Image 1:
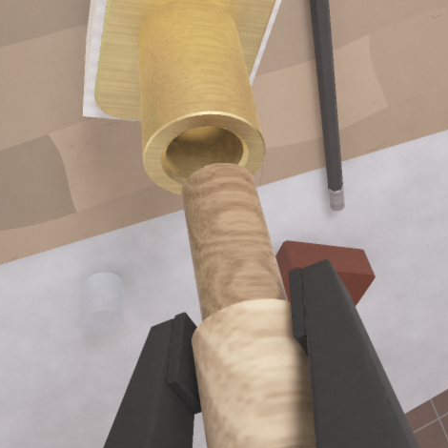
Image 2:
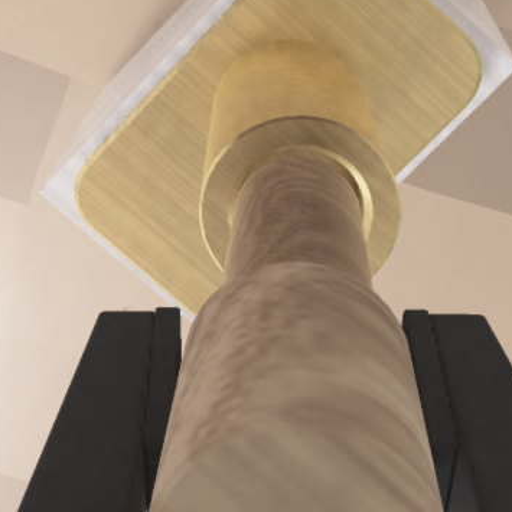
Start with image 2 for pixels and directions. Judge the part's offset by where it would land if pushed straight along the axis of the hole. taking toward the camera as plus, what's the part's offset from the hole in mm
+3 mm

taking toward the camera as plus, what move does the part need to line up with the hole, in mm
-3 mm

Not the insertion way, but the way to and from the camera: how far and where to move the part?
3 mm farther from the camera

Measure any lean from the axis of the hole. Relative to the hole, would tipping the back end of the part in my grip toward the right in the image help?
Yes

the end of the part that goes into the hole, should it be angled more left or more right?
left
